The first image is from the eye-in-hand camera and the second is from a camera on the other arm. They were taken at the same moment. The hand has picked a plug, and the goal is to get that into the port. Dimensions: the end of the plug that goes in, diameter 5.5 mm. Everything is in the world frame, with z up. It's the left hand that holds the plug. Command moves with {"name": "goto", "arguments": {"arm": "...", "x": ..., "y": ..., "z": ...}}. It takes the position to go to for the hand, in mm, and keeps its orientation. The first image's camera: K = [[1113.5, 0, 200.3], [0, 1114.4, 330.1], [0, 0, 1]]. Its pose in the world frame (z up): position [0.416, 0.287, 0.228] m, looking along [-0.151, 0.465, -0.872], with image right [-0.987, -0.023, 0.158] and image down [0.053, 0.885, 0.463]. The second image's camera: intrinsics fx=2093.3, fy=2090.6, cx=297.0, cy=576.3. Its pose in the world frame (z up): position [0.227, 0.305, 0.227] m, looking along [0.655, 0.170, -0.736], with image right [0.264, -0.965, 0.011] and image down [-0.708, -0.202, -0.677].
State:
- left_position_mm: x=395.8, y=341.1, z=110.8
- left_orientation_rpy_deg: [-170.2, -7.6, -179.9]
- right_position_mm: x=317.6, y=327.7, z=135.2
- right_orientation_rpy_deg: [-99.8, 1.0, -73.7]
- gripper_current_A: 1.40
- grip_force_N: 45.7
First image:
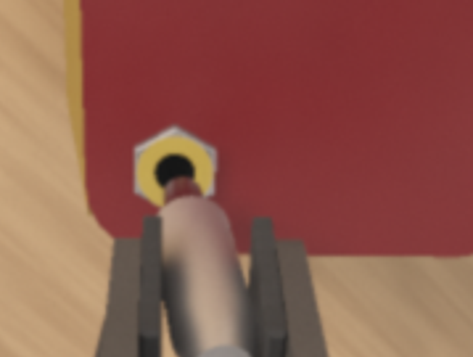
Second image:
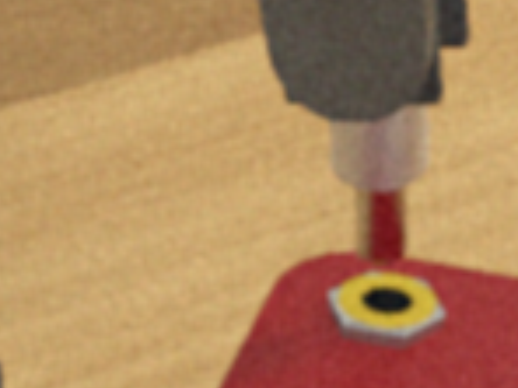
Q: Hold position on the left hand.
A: {"name": "goto", "arguments": {"arm": "left", "x": 395.8, "y": 341.1, "z": 110.8}}
